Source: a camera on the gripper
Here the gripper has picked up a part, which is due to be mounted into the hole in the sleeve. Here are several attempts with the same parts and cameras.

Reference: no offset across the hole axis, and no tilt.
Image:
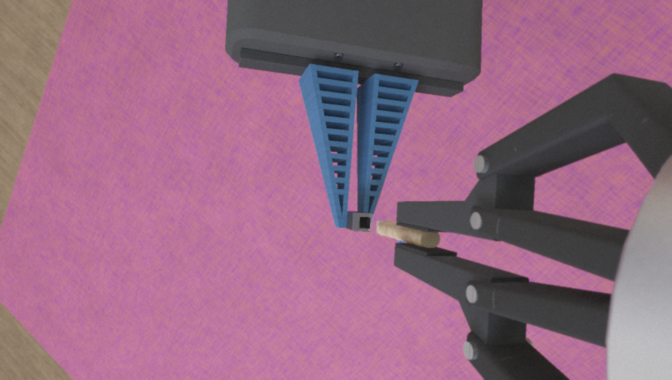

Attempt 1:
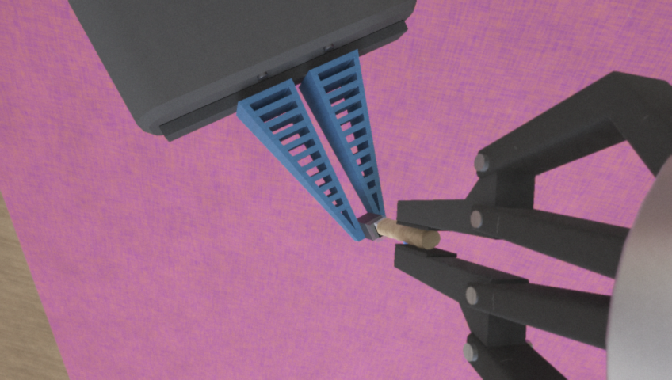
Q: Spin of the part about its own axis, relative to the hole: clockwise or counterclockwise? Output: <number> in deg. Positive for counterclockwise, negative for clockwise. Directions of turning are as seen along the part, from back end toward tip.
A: 0
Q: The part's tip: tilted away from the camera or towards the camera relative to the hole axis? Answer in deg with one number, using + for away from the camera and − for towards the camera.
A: -1
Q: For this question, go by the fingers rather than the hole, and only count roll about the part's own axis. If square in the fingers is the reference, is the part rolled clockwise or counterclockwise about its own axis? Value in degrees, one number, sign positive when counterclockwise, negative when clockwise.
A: 30
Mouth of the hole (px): [382, 229]
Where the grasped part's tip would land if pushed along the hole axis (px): [380, 225]
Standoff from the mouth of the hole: 0.8 mm

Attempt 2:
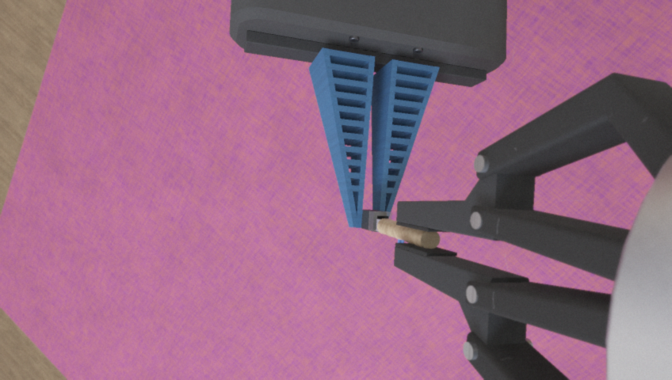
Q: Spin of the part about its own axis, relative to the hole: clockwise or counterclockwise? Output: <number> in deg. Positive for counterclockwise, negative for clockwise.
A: 0
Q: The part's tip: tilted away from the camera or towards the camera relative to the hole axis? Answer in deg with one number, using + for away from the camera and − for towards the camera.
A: 0
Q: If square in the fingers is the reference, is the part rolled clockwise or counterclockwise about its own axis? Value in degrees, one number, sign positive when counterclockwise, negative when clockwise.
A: 0
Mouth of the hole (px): [382, 222]
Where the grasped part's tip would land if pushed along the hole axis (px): [380, 224]
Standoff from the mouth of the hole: 2.1 mm

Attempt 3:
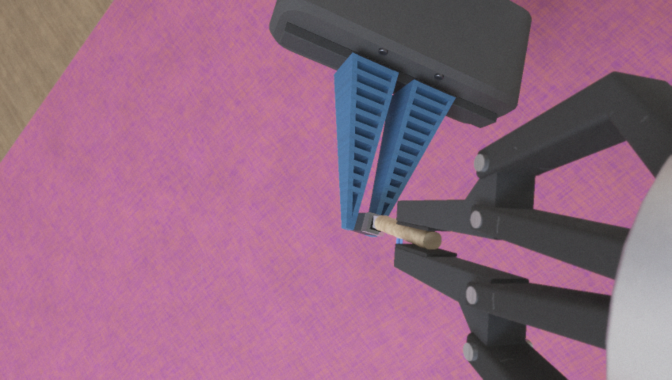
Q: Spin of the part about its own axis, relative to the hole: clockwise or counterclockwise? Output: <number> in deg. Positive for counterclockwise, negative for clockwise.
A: 14
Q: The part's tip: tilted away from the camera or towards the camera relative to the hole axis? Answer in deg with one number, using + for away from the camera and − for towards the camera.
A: -2
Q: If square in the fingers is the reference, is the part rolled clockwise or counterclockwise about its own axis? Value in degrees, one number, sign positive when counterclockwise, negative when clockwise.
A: 0
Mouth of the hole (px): [376, 224]
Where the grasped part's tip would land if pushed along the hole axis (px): [375, 221]
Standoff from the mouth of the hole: 3.6 mm

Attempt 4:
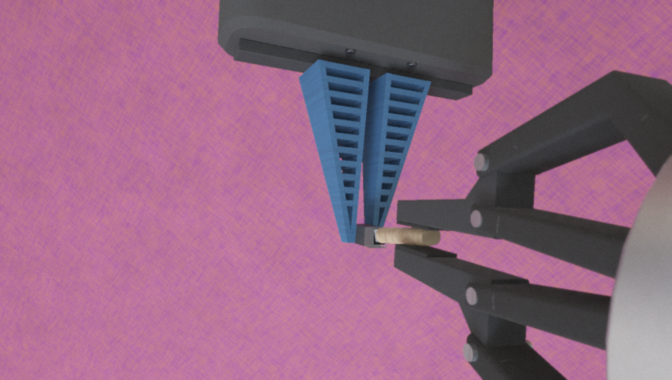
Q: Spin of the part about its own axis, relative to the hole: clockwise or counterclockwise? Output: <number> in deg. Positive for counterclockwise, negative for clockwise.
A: 9
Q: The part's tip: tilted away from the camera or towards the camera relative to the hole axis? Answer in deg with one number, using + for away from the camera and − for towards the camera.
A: 6
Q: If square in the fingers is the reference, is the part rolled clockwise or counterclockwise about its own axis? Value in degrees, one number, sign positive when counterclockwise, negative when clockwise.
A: 9
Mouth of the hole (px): [379, 238]
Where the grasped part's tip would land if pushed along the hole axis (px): [379, 234]
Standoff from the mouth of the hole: 0.7 mm
